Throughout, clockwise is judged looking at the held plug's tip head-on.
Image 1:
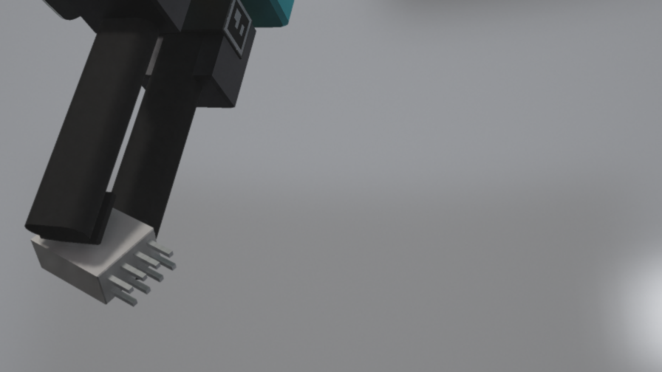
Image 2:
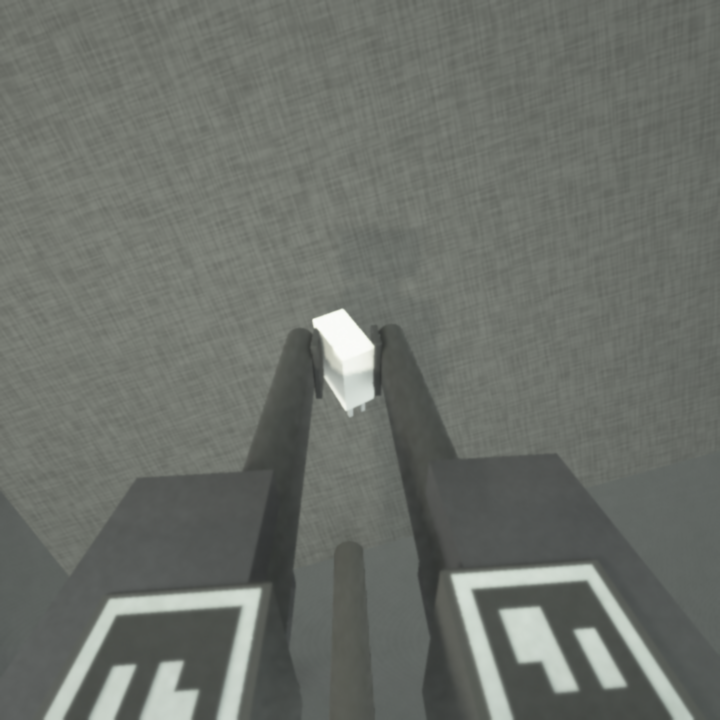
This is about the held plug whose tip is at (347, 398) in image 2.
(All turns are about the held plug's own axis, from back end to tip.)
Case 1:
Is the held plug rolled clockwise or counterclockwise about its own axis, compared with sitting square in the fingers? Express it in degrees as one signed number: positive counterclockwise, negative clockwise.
-25.7
